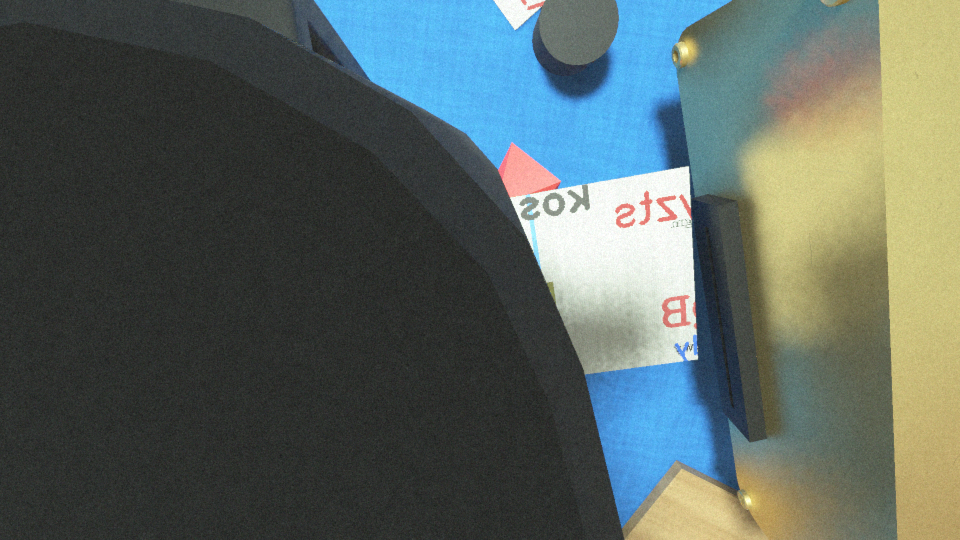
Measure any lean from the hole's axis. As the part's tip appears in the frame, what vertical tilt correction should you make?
Tip tilted up
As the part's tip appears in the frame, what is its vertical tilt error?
Tip tilted down
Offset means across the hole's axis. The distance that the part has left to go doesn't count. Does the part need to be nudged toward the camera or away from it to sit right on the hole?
Away from it
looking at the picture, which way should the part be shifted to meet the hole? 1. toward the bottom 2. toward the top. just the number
1
